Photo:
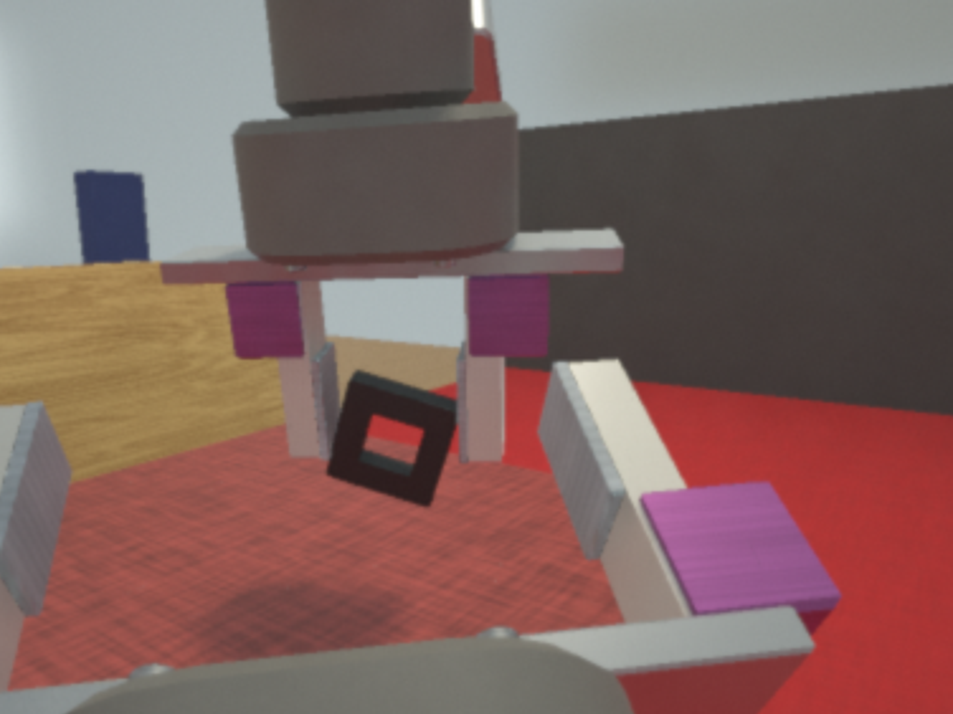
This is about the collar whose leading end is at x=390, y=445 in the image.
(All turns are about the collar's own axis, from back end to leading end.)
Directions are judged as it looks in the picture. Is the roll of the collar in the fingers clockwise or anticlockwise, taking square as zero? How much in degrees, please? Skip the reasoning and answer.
18° clockwise

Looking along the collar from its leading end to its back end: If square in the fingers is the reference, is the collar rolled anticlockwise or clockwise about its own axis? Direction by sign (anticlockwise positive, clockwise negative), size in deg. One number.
-18

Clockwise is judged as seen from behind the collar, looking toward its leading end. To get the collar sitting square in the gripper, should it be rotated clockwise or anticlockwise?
clockwise
